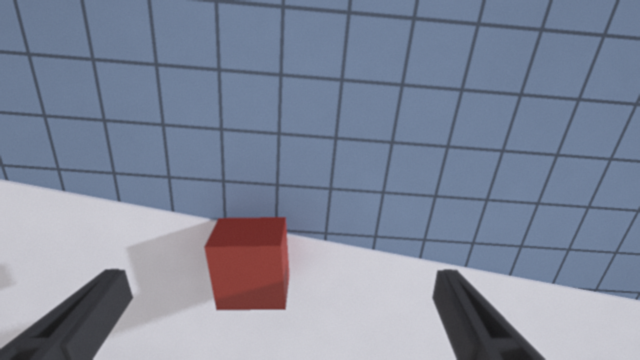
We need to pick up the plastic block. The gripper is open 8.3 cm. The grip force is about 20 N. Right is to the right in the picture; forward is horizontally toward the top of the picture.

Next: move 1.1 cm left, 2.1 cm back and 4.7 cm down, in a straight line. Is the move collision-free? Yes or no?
No

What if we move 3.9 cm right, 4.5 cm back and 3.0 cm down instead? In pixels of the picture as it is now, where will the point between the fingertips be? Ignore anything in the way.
[391, 318]
